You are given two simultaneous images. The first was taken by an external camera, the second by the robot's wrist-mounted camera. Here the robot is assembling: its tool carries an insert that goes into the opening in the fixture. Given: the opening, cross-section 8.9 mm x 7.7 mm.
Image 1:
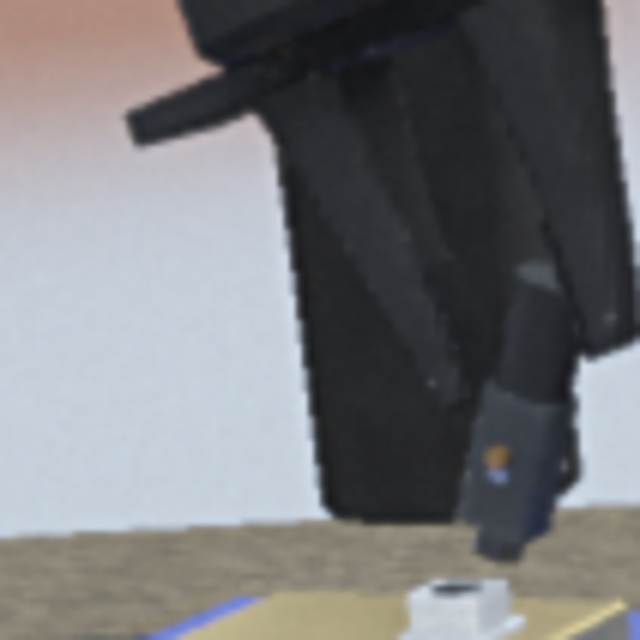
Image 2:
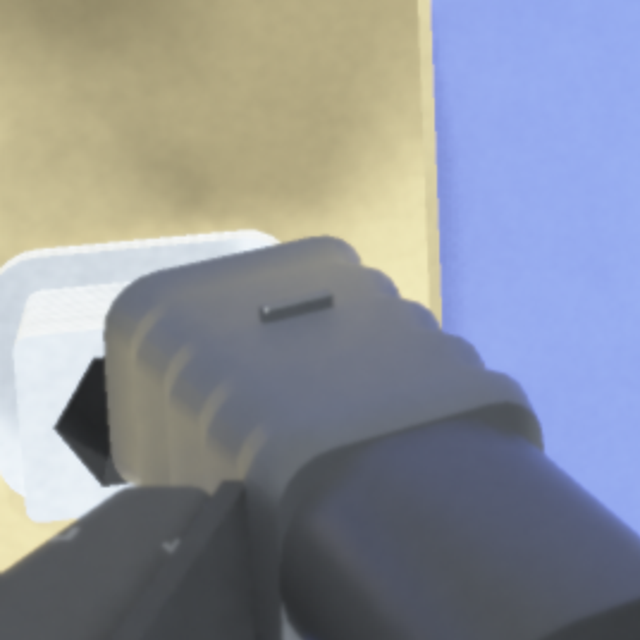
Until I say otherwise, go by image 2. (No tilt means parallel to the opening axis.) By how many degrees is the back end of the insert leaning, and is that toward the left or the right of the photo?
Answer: 20°, toward the right.

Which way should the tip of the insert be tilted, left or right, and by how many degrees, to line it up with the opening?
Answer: Right, 20 degrees

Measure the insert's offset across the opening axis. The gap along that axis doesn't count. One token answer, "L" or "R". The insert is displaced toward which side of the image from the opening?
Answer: R

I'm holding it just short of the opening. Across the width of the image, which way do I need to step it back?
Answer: To the left.

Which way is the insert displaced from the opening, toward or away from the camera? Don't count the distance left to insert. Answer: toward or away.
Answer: toward

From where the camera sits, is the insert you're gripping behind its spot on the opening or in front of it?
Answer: In front

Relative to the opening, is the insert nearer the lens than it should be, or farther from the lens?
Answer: Nearer
